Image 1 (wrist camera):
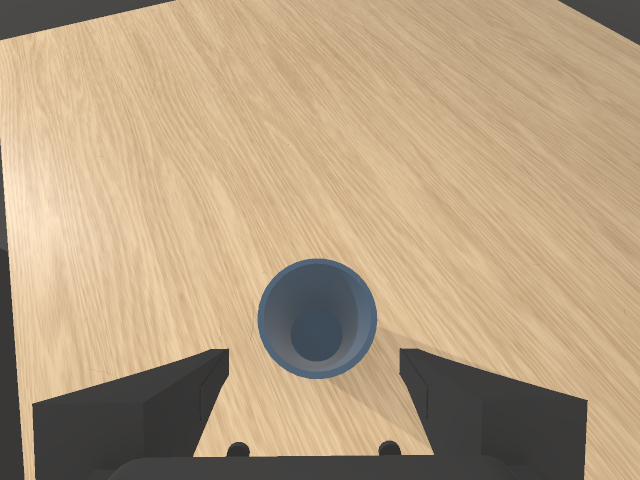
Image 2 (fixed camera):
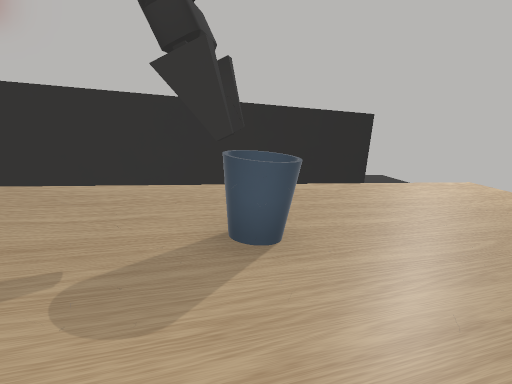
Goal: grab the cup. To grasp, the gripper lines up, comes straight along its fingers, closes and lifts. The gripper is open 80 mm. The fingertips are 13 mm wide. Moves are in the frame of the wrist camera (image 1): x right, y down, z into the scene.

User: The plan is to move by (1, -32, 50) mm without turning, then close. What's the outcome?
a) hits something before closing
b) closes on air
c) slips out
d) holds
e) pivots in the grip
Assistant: d
